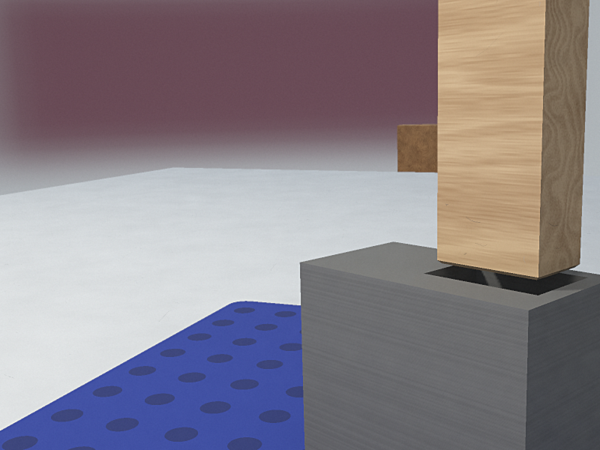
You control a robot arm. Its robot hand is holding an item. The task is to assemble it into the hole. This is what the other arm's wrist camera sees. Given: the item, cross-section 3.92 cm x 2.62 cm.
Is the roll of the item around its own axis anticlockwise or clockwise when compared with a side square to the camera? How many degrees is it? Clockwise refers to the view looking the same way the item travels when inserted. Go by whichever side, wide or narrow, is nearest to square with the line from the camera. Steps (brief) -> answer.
Across its tip, its midline runs from (462, 258) to (556, 273)
Square to the camera, that would run from (452, 263) to (563, 267)
So it's rolled about 32° clockwise
So: 32° clockwise
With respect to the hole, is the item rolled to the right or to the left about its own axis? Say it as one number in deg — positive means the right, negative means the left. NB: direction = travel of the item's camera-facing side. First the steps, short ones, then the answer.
Across its tip, its midline runs from (462, 258) to (556, 273)
Matched to the hole, that would run from (462, 258) to (556, 273)
So it's rolled about 0°
So: 0
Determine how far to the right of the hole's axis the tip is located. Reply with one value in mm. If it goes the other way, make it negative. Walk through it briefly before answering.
Tip at (506, 265), hole at (504, 275)
Gap along the axis ≈ 3.2 mm
Pushed straight in, it lands at (506, 274)
Its miss has a component of 2.7 px to the right
Scale that way ≈ 3.03 px/mm
Offset = 2.7 / 3.03 = 0.9 mm
So: 0.9
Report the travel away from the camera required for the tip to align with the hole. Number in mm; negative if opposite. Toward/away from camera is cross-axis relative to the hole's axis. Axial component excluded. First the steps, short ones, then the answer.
Tip at (506, 265), hole at (504, 275)
Gap along the axis ≈ 3.2 mm
Pushed straight in, it lands at (506, 274)
Its miss has a component of 1.1 px further from the camera
Scale that way ≈ 0.67 px/mm
Offset = 1.1 / 0.67 = 1.6 mm
So: -1.6
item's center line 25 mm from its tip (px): (508, 192)
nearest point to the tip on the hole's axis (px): (504, 266)
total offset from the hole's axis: 1.8 mm
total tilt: 0°
